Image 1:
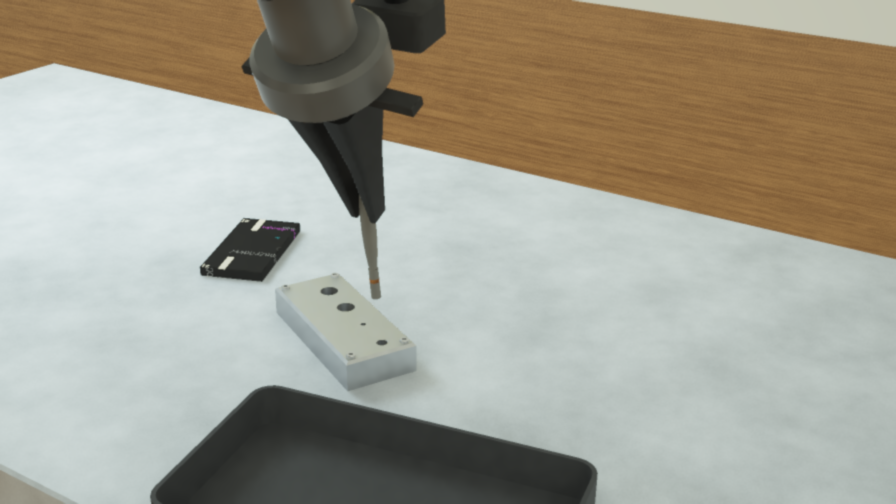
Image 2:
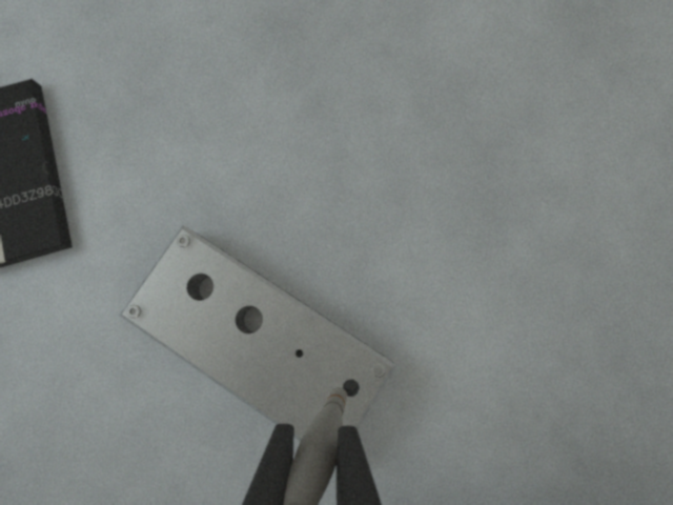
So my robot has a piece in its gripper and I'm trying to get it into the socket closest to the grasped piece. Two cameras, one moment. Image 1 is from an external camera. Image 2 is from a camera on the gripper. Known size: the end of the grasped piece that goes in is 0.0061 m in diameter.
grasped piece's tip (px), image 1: [376, 297]
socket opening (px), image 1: [381, 342]
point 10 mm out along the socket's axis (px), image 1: [381, 327]
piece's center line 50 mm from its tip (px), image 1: [368, 220]
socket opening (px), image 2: [350, 388]
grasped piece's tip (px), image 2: [338, 396]
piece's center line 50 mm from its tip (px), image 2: [319, 449]
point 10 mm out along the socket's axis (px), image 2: [351, 392]
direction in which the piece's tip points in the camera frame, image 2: [0.09, 0.11, 0.99]
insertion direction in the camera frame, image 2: [0.02, 0.15, 0.99]
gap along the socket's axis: 28.7 mm
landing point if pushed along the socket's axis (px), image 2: [339, 382]
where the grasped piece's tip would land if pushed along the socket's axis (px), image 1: [377, 338]
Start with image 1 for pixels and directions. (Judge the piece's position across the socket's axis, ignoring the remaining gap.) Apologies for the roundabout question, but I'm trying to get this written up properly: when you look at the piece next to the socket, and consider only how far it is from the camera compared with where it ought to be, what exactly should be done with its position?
Move it closer to the camera
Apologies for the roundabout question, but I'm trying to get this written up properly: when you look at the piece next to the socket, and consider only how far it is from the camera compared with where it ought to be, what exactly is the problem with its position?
It's too far from the camera
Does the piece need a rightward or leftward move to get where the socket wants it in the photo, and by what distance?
Rightward, 2.8 mm
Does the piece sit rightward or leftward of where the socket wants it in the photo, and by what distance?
Leftward, 2.8 mm
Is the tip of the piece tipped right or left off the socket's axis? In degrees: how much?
right, 4 degrees
